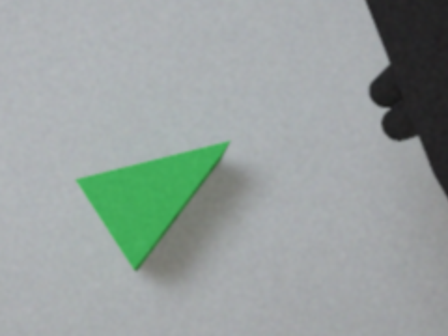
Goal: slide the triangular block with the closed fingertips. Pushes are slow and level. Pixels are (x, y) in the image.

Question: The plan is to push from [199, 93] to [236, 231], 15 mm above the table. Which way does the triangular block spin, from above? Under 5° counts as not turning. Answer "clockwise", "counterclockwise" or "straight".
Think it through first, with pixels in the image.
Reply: In the image, it goes mostly down.
The center of mass is at [147, 202].
The push's line passes right of the center of mass.
Pushing down, right of the center of mass, turns it clockwise.
Answer: clockwise
